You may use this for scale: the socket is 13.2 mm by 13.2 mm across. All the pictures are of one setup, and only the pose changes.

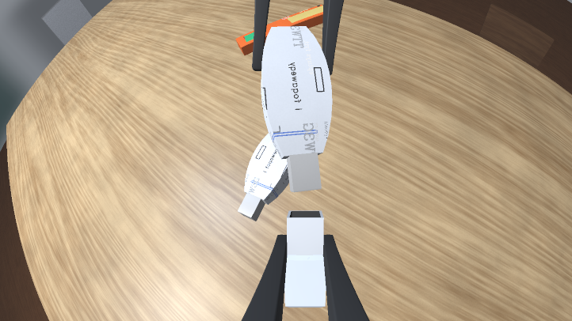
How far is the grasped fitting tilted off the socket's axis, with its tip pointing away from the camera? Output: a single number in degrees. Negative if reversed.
-5

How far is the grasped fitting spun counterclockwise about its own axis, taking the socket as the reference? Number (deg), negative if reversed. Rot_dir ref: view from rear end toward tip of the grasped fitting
10

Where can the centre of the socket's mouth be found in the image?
[305, 214]

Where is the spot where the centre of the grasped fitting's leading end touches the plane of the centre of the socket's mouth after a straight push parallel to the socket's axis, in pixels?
[305, 212]

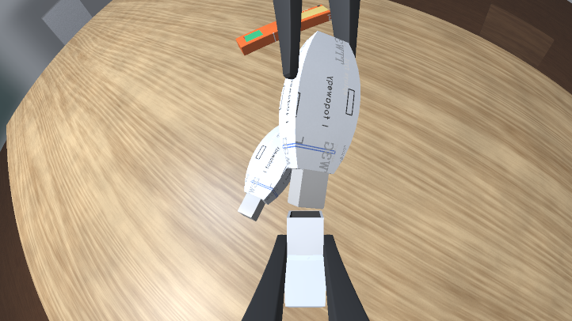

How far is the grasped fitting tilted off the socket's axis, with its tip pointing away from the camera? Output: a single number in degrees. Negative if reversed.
-4

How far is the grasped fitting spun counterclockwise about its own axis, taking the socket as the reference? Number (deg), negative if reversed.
25

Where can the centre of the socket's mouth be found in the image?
[305, 214]

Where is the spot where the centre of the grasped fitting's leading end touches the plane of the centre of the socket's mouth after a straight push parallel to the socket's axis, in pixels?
[305, 214]

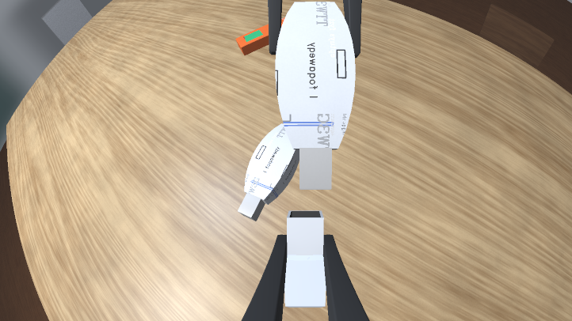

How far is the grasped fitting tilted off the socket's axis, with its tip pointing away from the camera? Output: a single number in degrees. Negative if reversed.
0

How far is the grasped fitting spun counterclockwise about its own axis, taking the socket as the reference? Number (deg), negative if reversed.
-2

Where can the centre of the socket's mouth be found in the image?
[305, 214]

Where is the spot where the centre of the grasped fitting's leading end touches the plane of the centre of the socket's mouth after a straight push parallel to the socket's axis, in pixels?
[315, 218]

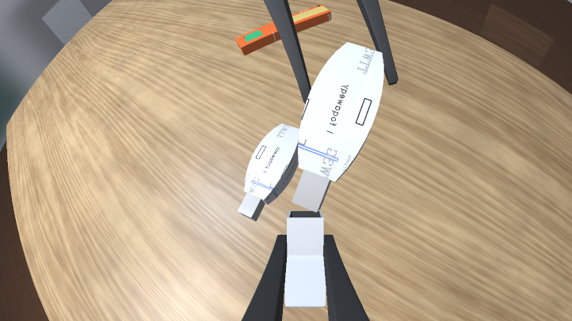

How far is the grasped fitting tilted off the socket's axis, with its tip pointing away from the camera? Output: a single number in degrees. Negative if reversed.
1

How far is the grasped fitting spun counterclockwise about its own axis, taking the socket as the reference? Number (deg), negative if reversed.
-11

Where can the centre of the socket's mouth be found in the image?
[305, 214]

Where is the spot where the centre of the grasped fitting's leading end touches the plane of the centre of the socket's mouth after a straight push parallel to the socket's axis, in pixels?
[306, 211]

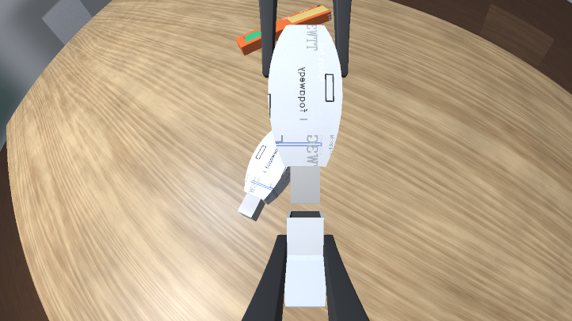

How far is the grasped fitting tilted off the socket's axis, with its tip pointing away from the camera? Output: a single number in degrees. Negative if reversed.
0

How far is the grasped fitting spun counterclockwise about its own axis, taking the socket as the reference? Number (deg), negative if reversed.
0

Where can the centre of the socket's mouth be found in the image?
[305, 214]

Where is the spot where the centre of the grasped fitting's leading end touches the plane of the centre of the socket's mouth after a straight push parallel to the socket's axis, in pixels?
[305, 214]
